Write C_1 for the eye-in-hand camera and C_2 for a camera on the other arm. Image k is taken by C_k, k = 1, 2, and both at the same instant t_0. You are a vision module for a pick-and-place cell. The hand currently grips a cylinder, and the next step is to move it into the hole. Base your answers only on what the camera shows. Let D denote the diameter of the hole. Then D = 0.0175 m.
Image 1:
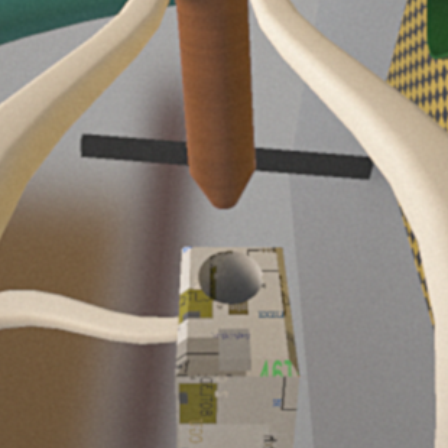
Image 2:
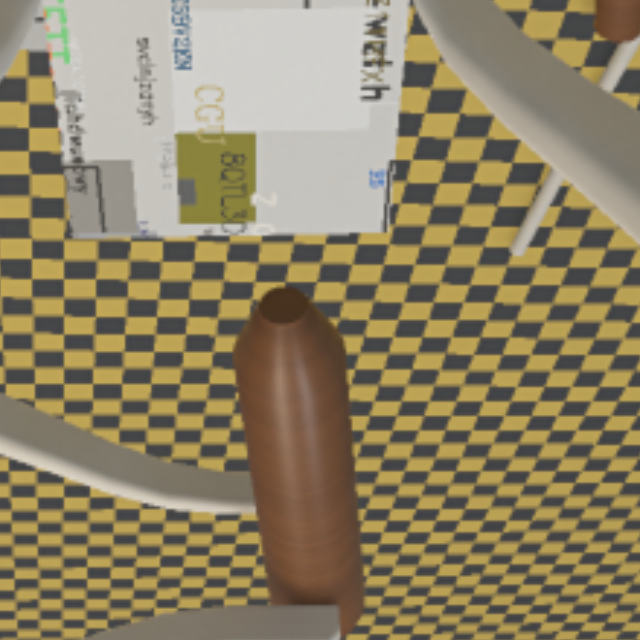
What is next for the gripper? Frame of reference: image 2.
Swing the cylinder's tail end 5° to the left and 3° further from the camera, pivoting on its tip. Shift the cylinder 0.8 mm to the left and 1.9 mm further from the camera. Then slide it straight in.
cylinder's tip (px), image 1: [224, 200]
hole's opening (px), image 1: [230, 276]
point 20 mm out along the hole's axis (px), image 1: [231, 219]
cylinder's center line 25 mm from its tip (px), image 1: [219, 114]
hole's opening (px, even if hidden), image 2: [280, 168]
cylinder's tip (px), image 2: [283, 304]
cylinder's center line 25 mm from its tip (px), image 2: [296, 417]
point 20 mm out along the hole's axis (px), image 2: [278, 268]
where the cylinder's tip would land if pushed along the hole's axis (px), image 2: [286, 178]
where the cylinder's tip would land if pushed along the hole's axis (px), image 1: [223, 274]

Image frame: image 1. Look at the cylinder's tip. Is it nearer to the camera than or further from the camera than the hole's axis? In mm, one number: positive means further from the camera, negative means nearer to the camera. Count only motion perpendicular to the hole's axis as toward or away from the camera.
0.6
